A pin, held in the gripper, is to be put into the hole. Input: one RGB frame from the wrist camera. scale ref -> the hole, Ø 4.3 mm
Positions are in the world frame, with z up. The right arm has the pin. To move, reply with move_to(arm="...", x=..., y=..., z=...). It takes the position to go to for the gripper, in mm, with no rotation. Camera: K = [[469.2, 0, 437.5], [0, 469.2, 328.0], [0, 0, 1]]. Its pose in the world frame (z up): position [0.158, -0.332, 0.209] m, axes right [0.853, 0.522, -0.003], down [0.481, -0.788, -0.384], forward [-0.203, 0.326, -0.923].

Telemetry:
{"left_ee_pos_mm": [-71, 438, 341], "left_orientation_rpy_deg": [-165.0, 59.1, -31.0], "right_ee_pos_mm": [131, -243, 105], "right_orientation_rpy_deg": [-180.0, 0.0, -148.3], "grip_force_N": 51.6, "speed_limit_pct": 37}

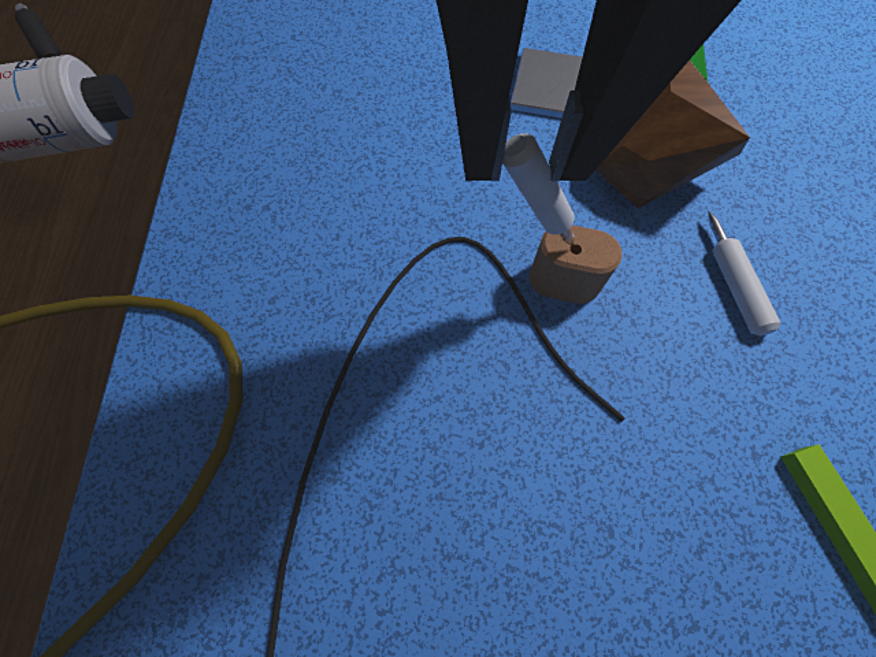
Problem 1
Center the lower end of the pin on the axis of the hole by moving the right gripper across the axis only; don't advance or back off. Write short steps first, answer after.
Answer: Now at [131, -243, 105]
Move by [1, 1, 0]
x: 131 + 1 = 132
y: -243 + 1 = -242
z: 105 + 0 = 105
Answer: move_to(arm="right", x=132, y=-242, z=105)
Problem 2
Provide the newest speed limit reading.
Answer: 37%
